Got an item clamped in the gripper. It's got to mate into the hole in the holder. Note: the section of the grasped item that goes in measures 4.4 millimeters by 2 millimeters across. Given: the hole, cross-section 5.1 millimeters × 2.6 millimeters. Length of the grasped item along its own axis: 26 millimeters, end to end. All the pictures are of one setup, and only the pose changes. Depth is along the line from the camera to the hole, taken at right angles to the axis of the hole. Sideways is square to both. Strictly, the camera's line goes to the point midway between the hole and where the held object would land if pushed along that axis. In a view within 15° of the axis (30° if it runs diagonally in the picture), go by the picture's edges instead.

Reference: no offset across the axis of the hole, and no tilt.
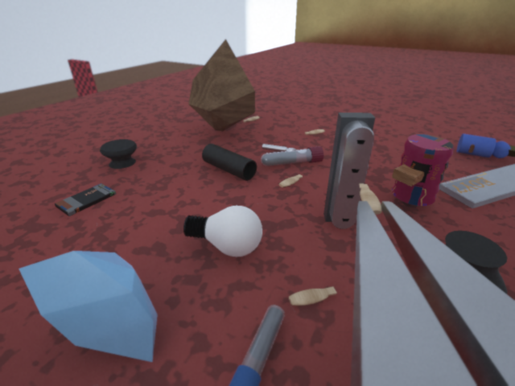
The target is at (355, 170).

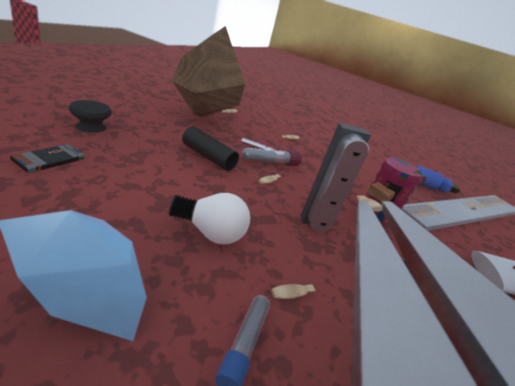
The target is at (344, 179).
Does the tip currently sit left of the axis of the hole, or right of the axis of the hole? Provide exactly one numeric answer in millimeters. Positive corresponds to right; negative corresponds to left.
3

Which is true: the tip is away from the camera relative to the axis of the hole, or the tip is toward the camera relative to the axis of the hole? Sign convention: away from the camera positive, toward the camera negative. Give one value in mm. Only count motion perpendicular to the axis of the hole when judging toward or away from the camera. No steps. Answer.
-3

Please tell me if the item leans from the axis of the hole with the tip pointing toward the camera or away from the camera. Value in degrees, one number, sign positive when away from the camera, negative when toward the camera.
19

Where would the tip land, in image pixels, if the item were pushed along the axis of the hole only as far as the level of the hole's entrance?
(346, 174)

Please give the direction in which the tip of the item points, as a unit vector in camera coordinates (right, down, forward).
[0.00, -0.18, 0.98]

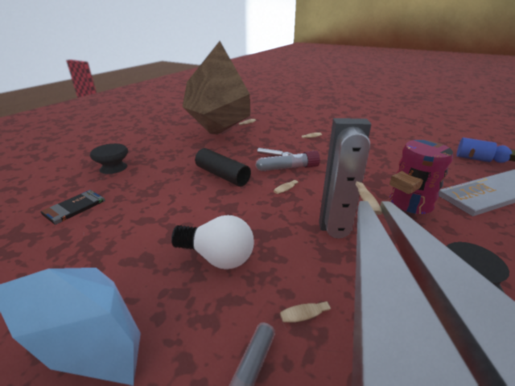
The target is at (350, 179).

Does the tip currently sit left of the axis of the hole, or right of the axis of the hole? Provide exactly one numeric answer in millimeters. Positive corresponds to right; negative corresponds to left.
3

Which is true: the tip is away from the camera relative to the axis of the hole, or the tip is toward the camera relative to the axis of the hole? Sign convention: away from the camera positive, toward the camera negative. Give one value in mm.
0

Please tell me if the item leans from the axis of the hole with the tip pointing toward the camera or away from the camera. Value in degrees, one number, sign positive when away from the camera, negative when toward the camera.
-7

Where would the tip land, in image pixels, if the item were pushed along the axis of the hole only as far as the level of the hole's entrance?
(355, 176)

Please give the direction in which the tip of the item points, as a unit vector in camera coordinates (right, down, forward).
[-0.11, -0.57, 0.81]

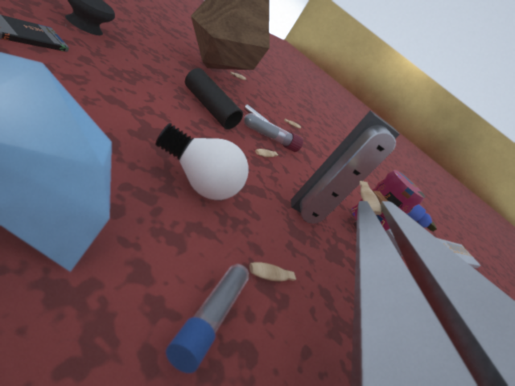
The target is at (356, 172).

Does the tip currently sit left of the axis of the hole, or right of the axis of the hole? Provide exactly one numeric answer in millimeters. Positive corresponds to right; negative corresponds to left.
1

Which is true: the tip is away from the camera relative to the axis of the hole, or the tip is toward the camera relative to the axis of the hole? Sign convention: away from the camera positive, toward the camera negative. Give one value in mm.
1

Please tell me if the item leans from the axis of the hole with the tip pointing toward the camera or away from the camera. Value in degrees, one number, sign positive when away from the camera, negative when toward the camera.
-3

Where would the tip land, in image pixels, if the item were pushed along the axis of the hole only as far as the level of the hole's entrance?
(358, 174)

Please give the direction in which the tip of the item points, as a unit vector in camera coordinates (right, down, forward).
[0.01, -0.59, 0.81]

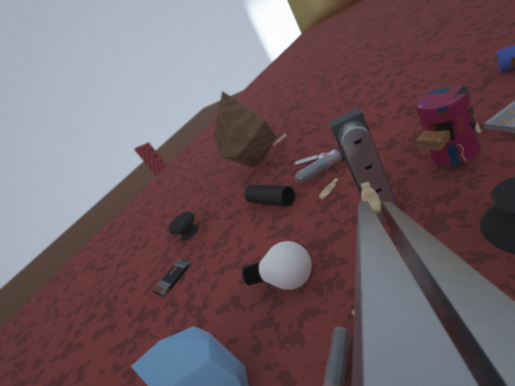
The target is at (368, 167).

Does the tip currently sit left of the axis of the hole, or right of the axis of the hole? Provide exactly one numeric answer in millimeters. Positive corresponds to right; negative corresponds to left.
-6

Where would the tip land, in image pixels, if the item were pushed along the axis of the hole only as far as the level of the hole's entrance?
(357, 169)

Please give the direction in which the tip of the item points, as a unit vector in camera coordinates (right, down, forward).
[0.09, -0.55, 0.83]

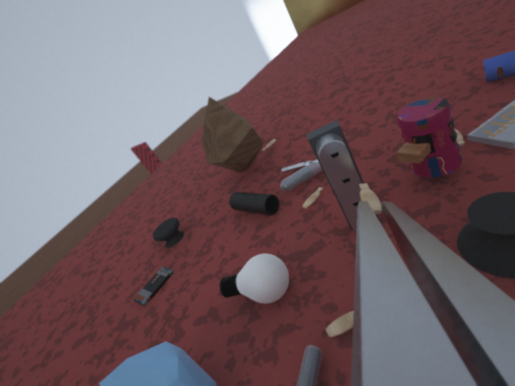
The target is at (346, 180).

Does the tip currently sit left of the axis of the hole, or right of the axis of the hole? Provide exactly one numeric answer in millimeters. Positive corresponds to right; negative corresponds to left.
7

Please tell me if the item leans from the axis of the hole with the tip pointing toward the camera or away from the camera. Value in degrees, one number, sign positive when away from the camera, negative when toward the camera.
0

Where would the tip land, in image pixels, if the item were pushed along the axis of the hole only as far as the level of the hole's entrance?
(358, 176)

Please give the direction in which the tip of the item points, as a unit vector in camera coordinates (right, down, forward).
[0.03, -0.53, 0.85]

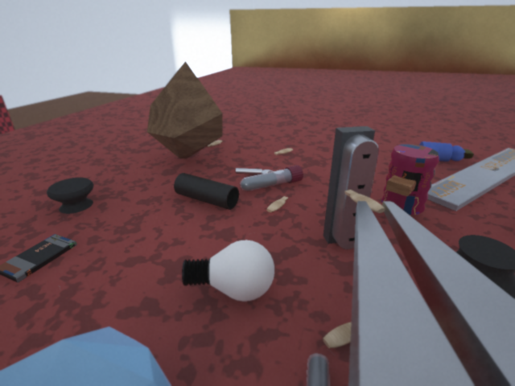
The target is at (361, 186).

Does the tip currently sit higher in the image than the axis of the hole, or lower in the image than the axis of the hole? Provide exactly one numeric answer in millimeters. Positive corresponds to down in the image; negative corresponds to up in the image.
7

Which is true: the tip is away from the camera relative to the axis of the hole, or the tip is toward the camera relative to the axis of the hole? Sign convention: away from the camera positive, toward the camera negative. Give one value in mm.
-8

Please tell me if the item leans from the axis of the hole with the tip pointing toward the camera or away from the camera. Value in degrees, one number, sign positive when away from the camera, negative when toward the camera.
-6

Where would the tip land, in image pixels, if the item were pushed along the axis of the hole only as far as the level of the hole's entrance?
(344, 188)

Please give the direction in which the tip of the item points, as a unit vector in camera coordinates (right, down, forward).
[-0.41, -0.34, 0.84]

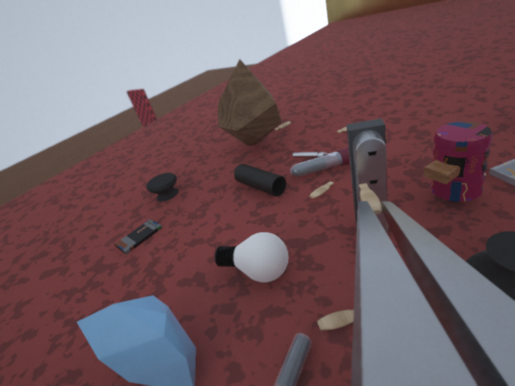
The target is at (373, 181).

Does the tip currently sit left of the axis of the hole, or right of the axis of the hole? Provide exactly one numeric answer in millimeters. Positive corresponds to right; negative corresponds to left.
-6

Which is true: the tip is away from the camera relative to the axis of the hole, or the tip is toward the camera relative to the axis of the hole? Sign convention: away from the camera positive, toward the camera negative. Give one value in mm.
-5

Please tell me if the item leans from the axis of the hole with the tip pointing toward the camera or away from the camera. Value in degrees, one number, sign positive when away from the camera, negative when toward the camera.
0

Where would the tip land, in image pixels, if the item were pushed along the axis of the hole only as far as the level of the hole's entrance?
(360, 178)

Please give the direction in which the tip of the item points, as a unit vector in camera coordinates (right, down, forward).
[0.02, -0.52, 0.85]
